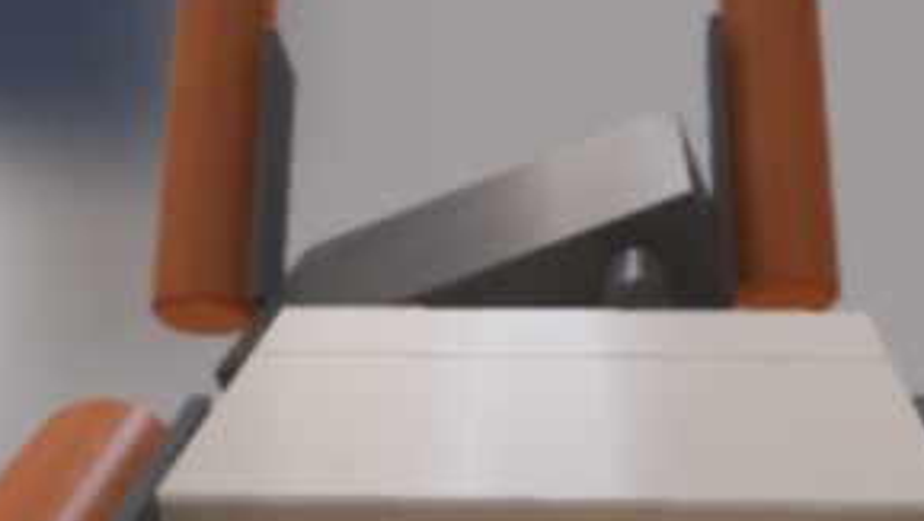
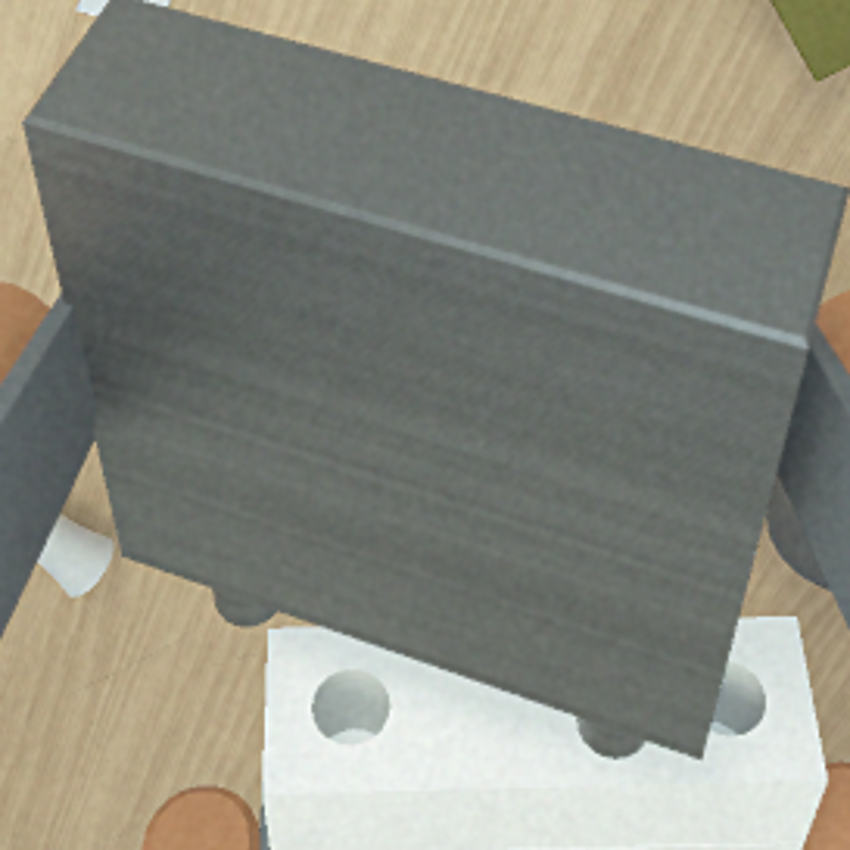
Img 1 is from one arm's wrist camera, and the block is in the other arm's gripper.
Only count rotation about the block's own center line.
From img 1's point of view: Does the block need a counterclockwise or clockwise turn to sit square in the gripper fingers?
Clockwise
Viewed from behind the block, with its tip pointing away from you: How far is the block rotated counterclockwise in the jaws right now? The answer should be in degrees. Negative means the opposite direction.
-20
